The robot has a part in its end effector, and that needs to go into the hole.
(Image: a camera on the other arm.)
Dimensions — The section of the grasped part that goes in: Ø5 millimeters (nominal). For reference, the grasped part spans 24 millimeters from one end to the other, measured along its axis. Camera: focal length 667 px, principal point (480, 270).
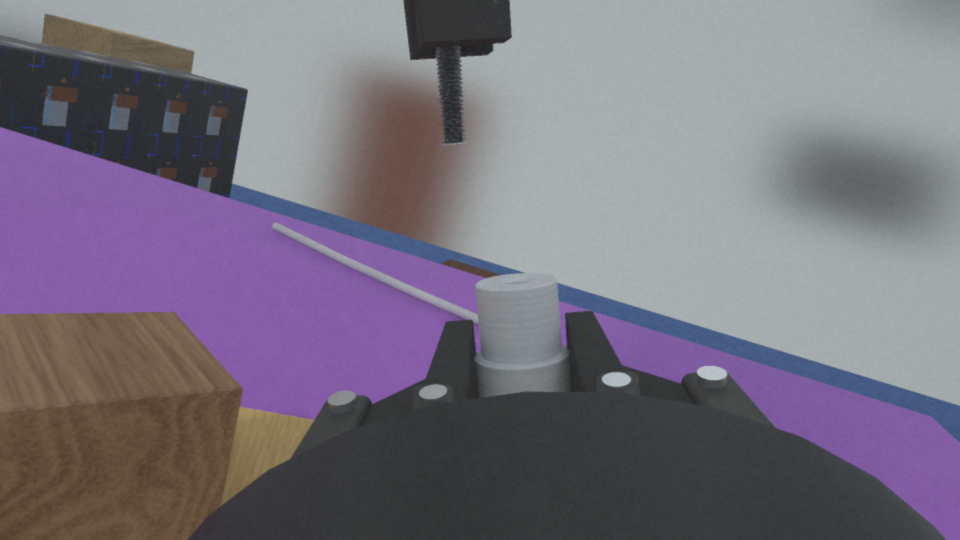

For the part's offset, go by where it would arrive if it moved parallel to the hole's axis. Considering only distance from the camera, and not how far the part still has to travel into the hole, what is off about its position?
It is too close to the camera
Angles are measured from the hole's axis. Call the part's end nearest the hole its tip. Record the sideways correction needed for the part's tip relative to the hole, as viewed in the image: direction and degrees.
Right, 2°
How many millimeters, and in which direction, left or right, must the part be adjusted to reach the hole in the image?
9.9 mm, right
